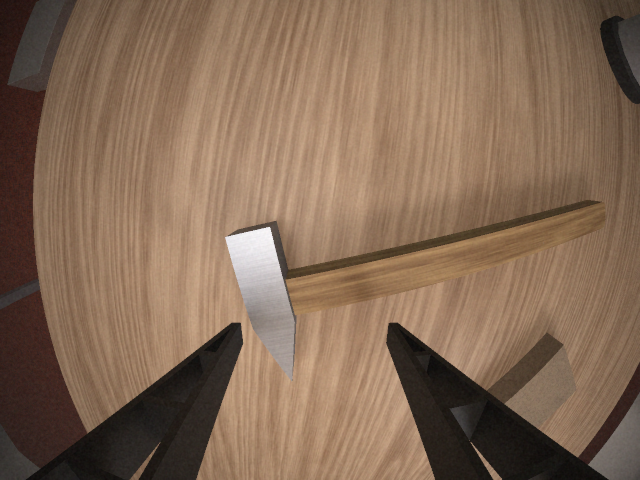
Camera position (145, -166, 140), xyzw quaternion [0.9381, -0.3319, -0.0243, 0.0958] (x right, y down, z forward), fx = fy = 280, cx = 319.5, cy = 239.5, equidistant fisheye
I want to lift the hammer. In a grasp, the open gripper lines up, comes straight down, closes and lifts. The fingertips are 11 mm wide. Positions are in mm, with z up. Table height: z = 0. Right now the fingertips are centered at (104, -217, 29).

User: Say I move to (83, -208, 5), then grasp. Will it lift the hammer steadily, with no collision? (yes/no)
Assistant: yes

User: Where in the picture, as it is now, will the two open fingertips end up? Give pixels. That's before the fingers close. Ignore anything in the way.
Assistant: (216, 320) and (337, 323)
